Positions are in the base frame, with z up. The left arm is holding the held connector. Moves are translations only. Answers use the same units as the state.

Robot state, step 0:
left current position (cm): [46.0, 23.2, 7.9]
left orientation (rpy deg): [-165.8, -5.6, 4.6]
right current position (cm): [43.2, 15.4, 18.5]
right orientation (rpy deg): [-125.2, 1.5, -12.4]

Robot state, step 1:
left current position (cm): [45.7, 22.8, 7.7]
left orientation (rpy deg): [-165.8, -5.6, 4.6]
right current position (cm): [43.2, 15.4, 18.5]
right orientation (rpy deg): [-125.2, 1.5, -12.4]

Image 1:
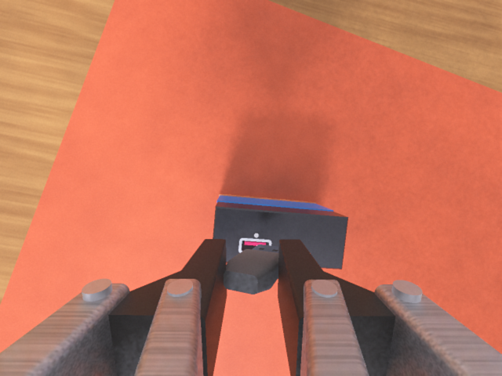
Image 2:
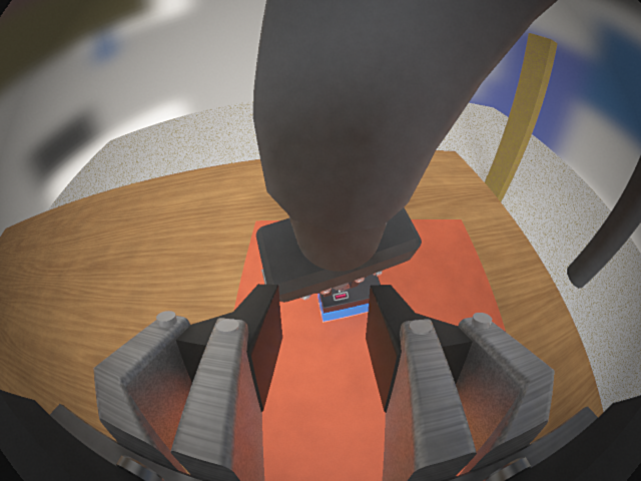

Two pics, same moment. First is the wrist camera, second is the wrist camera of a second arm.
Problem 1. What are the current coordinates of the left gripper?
[45.7, 22.8, 7.7]
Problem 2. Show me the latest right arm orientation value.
[-125.2, 1.5, -12.4]
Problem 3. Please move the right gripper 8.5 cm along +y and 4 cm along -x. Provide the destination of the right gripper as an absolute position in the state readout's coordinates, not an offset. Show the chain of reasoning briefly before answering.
Now at [43.2, 15.4, 18.5]
Move by [-4.0, 8.5, 0.0]
x: 43.2 - 4.0 = 39.2
y: 15.4 + 8.5 = 23.9
z: 18.5 + 0.0 = 18.5
Final answer: [39.2, 23.9, 18.5]
